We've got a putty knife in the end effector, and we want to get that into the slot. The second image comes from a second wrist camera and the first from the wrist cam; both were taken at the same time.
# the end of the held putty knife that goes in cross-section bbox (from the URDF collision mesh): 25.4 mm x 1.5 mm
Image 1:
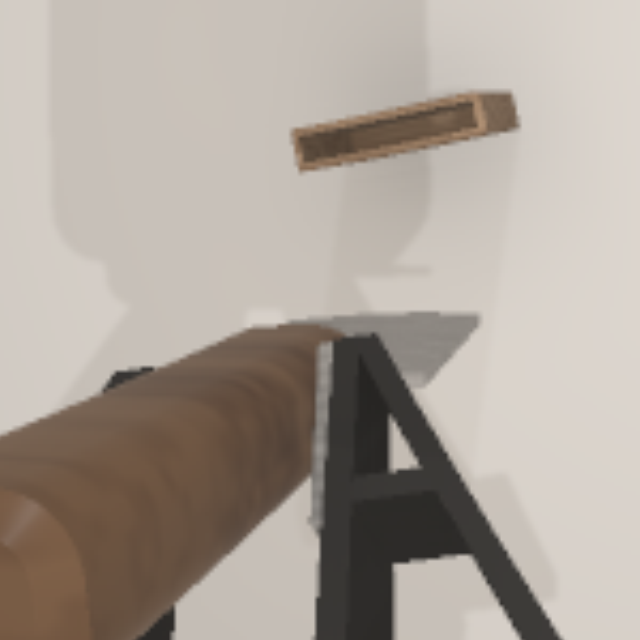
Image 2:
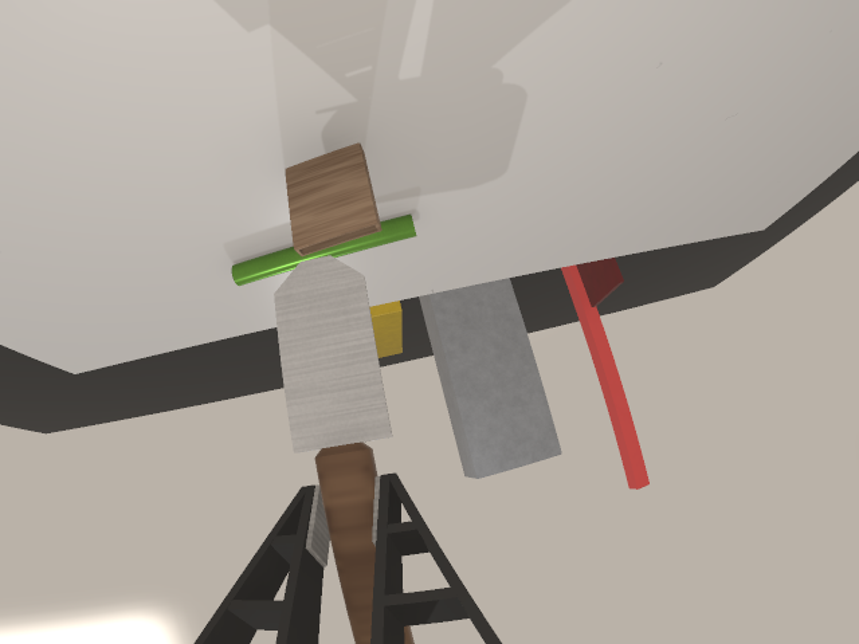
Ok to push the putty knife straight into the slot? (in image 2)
No. Tilt the putty knife's back end 2° right and 2° closer to the camera, pivoting on its leading end. Turn it 8° counterclockwise, as seen from its back end. Shift the putty knife 7.7 mm right and 24.8 mm farther from the camera. Then slide it straight in.
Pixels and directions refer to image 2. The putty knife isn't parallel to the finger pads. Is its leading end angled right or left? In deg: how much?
0°
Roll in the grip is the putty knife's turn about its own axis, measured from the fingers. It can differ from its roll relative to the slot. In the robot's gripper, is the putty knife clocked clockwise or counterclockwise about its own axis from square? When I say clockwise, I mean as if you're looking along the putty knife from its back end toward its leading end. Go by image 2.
clockwise
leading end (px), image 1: [395, 315]
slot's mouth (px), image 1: [386, 132]
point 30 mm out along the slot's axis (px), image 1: [331, 137]
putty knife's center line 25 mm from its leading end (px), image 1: [356, 343]
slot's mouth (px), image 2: [337, 240]
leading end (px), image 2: [315, 258]
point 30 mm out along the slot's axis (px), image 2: [353, 320]
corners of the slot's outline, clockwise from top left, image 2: [298, 250], [374, 225], [378, 230], [303, 255]
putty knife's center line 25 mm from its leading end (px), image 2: [326, 345]
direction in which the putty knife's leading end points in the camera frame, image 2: [-0.19, -0.94, 0.27]
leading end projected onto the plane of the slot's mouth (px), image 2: [307, 204]
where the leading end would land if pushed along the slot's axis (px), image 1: [424, 295]
